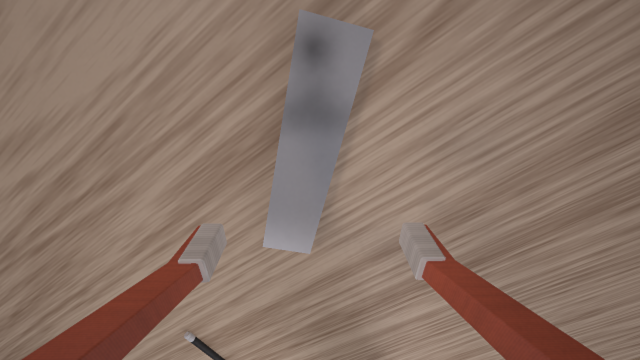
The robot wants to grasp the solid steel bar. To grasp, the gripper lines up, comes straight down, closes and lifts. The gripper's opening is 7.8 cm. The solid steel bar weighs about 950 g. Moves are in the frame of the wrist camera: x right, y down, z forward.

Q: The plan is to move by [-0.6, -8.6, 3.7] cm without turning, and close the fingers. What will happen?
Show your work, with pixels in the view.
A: Open fingertips: [240, 76] and [370, 77]
Their height above the table: 1.1 cm
Way in: clear.
The fingers overlap it by 0.7 cm from their tips.
Width at the pads: 4.1 cm
Once gripped, the pads press on it about 10° from head-on.
Weight: about 950 g
Center of mass: [306, 157], 5.5 cm horizontally from the middle of where it's gripped
That's more twist than the pads can resist.
Answer: It swings in the fingers, since they grip too far from its center of mass.
